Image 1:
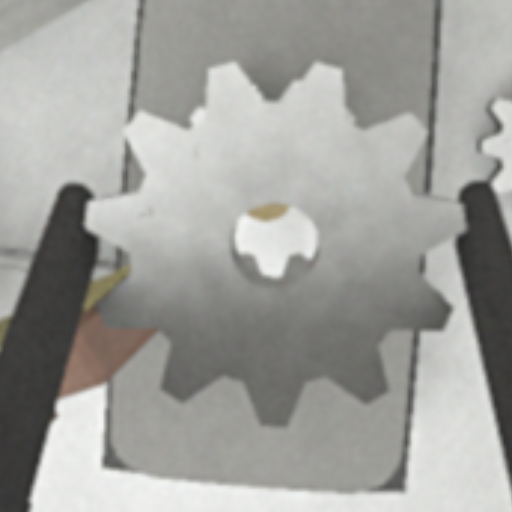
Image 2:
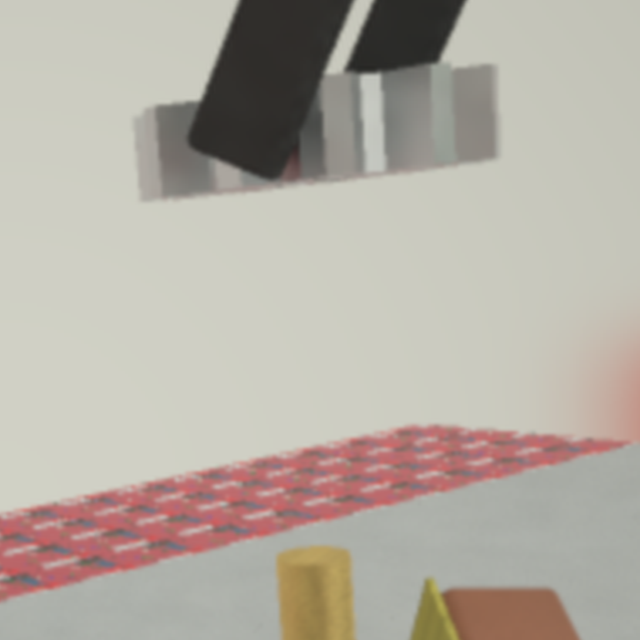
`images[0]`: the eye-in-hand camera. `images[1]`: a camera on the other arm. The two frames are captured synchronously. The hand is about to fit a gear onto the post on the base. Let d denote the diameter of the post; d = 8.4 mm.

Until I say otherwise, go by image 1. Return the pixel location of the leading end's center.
(276, 236)
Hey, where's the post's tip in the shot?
(265, 193)
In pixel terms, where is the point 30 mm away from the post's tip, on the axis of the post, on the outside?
(257, 209)
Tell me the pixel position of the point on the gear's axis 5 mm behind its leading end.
(275, 241)
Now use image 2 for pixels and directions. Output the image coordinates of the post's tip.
(312, 555)
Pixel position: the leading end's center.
(314, 181)
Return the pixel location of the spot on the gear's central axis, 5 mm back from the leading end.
(311, 134)
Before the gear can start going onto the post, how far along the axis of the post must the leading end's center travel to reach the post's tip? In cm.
4.12 cm
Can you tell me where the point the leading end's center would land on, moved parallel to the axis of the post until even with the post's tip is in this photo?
(338, 550)
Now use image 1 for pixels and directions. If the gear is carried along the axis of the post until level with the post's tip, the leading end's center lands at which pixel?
(282, 208)
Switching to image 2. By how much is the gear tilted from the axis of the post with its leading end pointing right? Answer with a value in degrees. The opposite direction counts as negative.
0
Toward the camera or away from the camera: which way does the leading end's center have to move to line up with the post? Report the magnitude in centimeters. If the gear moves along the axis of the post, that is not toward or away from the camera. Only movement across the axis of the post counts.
toward, 0.17 cm
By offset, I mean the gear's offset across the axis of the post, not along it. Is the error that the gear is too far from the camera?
Yes
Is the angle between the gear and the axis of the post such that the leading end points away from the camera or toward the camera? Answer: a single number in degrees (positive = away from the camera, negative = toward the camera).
0
